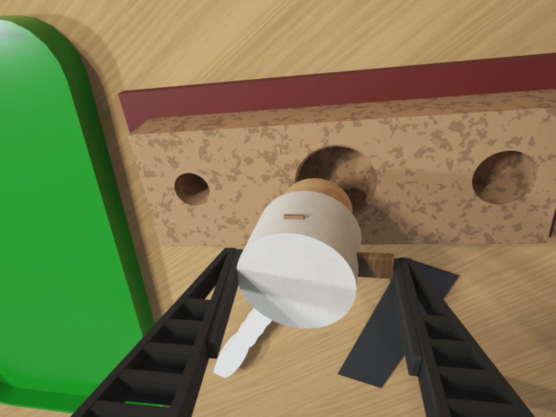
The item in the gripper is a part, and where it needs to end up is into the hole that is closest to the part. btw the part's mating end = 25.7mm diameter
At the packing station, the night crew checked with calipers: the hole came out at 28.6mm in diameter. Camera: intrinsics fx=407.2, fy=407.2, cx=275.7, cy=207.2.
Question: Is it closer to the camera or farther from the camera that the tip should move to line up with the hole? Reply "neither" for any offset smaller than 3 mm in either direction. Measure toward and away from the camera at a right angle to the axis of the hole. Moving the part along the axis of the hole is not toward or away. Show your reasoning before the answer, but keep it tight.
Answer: Tip at (317, 208), hole at (336, 184)
Gap along the axis ≈ 3.5 mm
Pushed straight in, it lands at (317, 203)
Its miss has a component of 20.9 px farther from the camera
Scale that way ≈ 2.4 px/mm
Offset = 20.9 / 2.4 = 8.7 mm
Answer: Closer

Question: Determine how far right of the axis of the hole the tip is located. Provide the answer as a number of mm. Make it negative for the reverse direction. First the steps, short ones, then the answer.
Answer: Tip at (317, 208), hole at (336, 184)
Gap along the axis ≈ 3.5 mm
Pushed straight in, it lands at (317, 203)
Its miss has a component of 16.8 px left
Scale that way ≈ 2.74 px/mm
Offset = 16.8 / 2.74 = 6.1 mm
Answer: -6.1

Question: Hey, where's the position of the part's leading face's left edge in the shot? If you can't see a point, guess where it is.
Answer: (284, 203)

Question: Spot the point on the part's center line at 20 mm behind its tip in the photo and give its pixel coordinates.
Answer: (308, 238)

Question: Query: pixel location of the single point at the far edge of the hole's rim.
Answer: (332, 217)

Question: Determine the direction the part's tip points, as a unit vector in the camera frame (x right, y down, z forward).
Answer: [0.23, -0.50, 0.84]

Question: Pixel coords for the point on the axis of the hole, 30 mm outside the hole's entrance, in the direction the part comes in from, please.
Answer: (333, 229)

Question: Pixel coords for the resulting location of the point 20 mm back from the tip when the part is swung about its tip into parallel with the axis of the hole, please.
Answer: (313, 239)
